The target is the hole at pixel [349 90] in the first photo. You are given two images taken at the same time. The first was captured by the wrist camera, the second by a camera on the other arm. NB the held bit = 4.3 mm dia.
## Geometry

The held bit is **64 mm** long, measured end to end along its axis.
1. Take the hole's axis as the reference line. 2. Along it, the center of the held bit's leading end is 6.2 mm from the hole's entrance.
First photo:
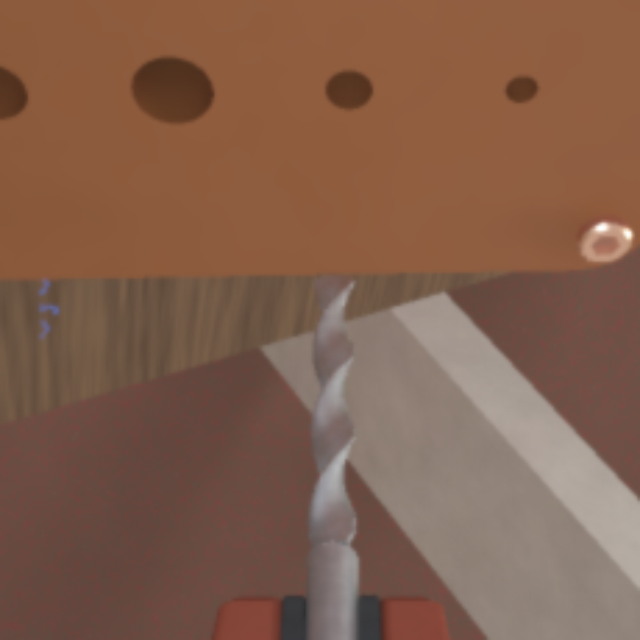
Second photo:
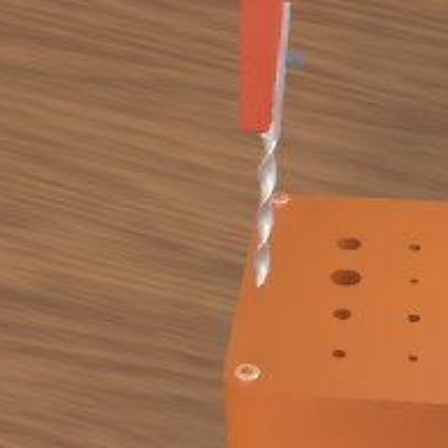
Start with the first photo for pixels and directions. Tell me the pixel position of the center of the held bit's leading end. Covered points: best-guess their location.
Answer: (334, 281)
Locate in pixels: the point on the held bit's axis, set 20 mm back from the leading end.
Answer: (333, 423)
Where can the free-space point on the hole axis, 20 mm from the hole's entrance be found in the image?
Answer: (356, 234)
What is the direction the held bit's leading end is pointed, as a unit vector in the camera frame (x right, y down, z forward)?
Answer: [-0.04, -0.73, 0.69]
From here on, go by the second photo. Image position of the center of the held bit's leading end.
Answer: (259, 282)
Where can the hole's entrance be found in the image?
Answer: (342, 314)
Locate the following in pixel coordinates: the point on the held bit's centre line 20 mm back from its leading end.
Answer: (265, 202)
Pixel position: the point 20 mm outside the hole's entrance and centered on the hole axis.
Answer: (345, 237)
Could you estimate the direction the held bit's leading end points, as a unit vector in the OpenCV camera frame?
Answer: [-0.09, 0.77, 0.64]
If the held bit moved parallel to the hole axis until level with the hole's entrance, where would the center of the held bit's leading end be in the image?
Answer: (259, 305)
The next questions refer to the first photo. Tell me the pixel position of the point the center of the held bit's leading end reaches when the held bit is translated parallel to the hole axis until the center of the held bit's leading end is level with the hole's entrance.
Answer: (333, 240)
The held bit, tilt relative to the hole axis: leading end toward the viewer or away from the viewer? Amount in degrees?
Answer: 4.0 degrees away
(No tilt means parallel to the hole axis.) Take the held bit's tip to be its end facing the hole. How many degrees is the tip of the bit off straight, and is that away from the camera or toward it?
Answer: 4.0°, away from the camera
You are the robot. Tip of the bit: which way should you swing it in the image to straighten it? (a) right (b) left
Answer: b
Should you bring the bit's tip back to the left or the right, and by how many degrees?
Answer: The left, 1.6°
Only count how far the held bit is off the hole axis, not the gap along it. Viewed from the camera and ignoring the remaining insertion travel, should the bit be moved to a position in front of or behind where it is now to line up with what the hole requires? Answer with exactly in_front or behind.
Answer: in_front
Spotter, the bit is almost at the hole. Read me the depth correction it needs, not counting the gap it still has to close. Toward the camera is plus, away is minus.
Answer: +19.7 mm
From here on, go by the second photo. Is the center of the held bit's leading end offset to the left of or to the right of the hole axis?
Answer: Left
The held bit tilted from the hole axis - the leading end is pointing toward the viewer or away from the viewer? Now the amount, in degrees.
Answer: 1.5 degrees toward
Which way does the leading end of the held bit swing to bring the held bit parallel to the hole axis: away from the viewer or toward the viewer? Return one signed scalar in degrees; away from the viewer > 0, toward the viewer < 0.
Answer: 1.5
